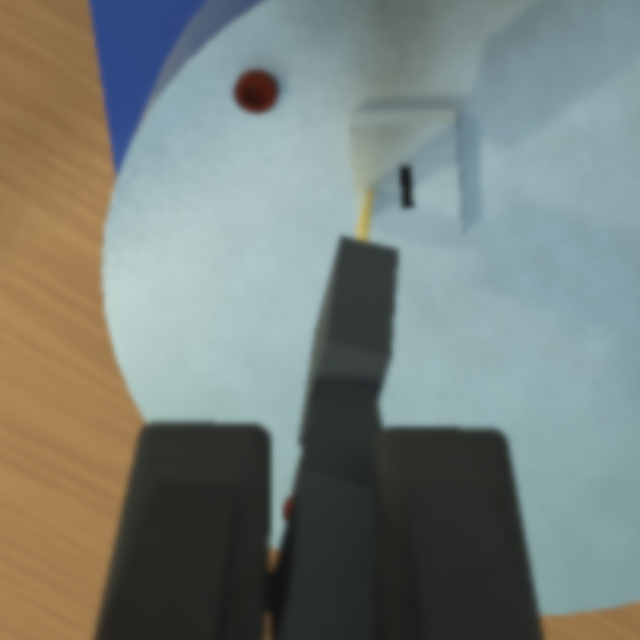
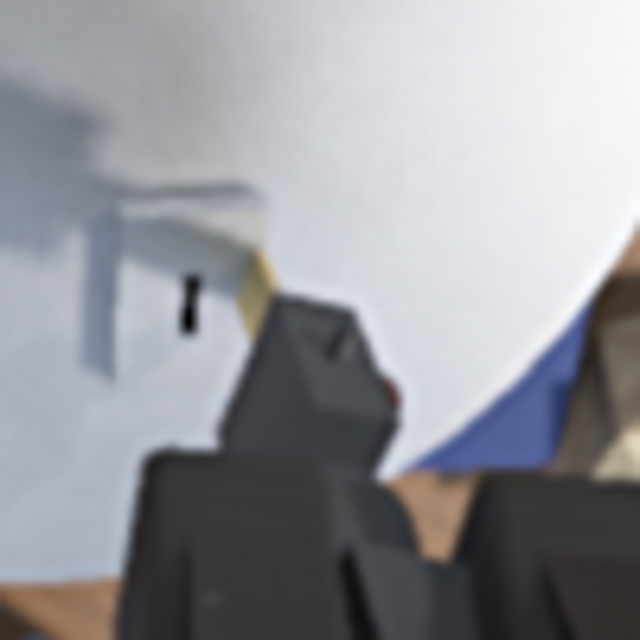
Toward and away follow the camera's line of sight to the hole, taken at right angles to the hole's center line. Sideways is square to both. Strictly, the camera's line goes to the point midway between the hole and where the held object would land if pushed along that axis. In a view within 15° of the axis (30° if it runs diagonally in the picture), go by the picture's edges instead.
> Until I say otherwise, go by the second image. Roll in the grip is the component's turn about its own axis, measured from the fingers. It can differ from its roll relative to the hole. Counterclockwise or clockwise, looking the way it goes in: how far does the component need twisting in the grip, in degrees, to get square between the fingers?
counterclockwise, 11.6 degrees
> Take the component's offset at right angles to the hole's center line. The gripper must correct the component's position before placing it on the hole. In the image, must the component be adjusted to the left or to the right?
To the left
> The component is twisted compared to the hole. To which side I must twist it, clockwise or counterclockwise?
Counterclockwise
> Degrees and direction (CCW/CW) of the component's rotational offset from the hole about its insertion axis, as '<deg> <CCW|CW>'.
17.1 CW
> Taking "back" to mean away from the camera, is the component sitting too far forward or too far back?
too far forward
